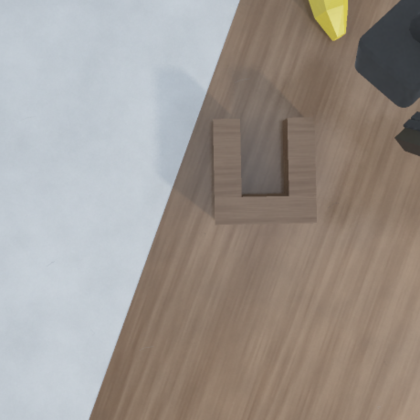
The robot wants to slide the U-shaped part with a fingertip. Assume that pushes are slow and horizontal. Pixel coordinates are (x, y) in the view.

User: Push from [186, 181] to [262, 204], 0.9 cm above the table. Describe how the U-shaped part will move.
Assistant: It slides, and turns counterclockwise by about 35° (seen from above).

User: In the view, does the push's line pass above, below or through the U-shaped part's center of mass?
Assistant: Below it

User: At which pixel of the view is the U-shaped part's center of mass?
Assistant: [263, 177]

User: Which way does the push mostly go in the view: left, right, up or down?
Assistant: right
